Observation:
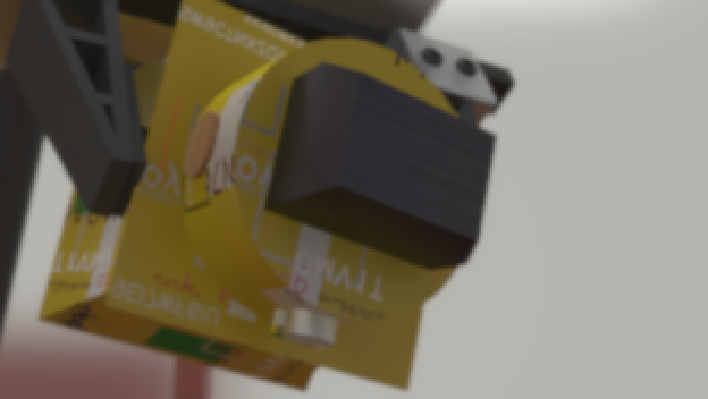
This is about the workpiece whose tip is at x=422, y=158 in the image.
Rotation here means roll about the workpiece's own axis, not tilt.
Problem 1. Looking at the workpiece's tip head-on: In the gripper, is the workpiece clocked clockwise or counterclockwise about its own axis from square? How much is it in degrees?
Clockwise, 8.2 deg
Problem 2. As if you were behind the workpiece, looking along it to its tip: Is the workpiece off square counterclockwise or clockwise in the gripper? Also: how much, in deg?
Counterclockwise, 8.2 deg
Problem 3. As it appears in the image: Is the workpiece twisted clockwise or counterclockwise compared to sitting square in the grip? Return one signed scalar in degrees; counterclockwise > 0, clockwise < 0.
-8.2
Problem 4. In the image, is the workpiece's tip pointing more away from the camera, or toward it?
Toward
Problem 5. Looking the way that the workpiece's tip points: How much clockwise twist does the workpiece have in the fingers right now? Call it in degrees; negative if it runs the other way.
-8.2
